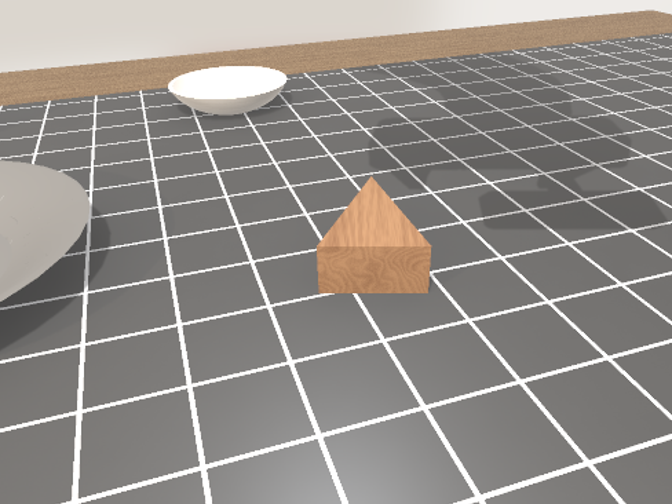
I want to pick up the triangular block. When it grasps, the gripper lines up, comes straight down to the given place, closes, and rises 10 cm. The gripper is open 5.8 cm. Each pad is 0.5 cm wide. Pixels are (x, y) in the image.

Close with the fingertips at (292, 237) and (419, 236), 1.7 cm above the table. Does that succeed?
Yes
